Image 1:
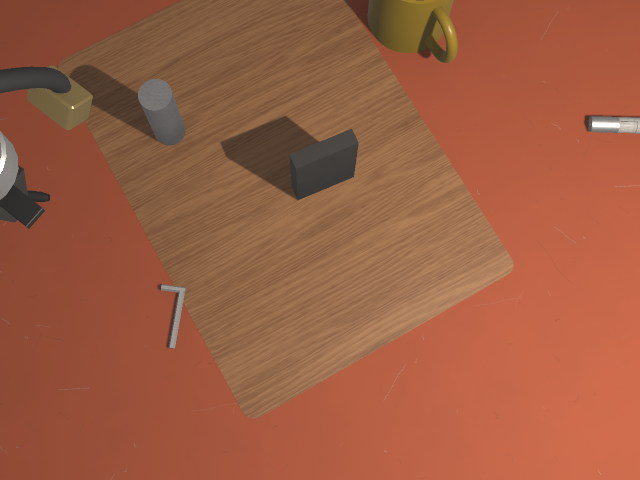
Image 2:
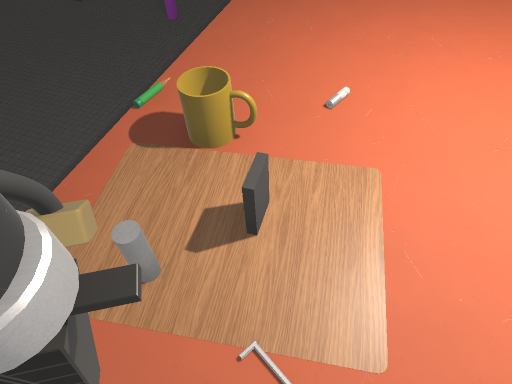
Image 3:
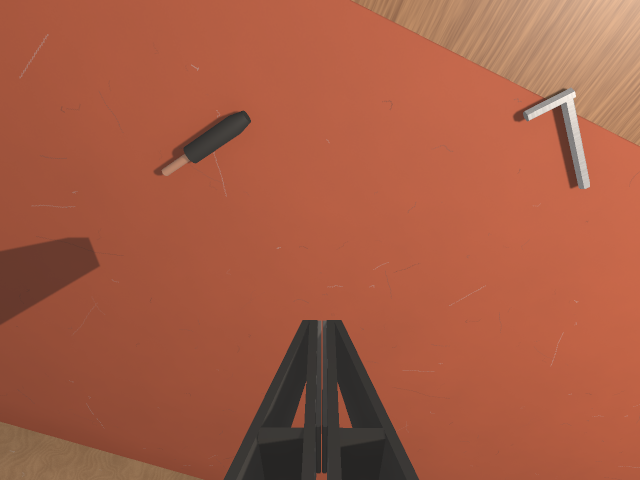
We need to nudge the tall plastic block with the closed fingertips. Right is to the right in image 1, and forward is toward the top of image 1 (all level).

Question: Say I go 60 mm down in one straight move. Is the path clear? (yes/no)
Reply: yes
